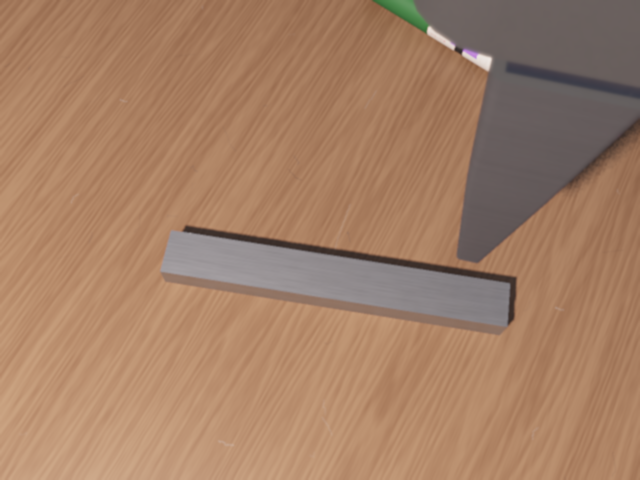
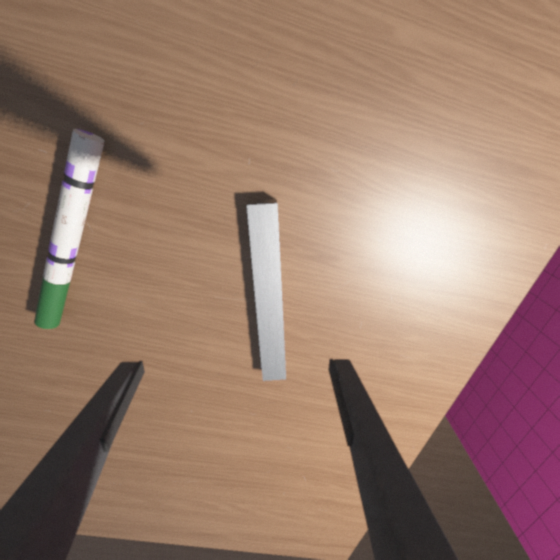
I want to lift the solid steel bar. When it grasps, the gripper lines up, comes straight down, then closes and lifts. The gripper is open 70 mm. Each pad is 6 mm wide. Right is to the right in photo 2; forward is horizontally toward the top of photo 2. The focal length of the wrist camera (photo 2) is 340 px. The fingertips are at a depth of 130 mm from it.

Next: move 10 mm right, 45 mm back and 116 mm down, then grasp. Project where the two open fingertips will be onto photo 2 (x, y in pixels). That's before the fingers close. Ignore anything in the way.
(217, 308) and (311, 308)

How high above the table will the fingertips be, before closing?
7 mm

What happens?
It's held firmly, and lifts cleanly.

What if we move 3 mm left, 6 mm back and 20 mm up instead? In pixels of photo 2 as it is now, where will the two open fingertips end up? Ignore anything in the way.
(118, 421) and (329, 417)

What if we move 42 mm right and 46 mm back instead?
(259, 445) and (415, 441)

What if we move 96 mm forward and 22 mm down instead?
(111, 73) and (336, 79)

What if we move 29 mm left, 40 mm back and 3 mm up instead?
(89, 446) and (257, 443)

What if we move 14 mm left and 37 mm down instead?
(137, 314) and (286, 314)

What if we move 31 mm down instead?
(165, 321) and (317, 320)
